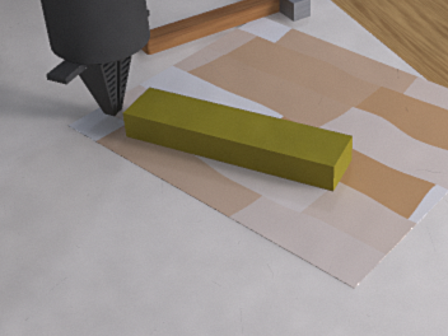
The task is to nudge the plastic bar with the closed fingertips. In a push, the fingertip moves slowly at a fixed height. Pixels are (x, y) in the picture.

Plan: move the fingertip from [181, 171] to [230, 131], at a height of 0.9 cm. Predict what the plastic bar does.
It slides, and turns clockwise by about 15° (seen from above).
